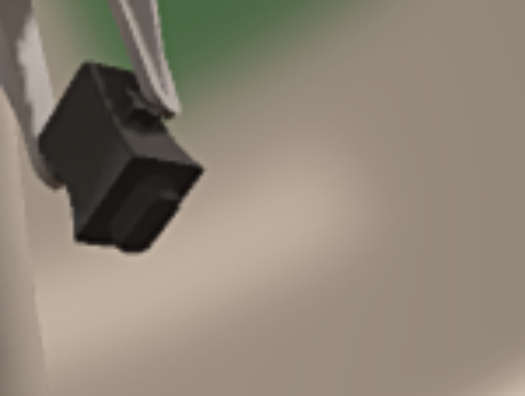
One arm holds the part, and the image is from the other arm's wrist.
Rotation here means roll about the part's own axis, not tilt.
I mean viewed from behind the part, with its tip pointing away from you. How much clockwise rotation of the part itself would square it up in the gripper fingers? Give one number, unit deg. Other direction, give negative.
-21
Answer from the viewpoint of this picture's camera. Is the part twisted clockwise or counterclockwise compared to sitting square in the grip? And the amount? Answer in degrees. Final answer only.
counterclockwise, 21 deg
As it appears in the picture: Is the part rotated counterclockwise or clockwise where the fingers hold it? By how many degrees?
counterclockwise, 21 deg
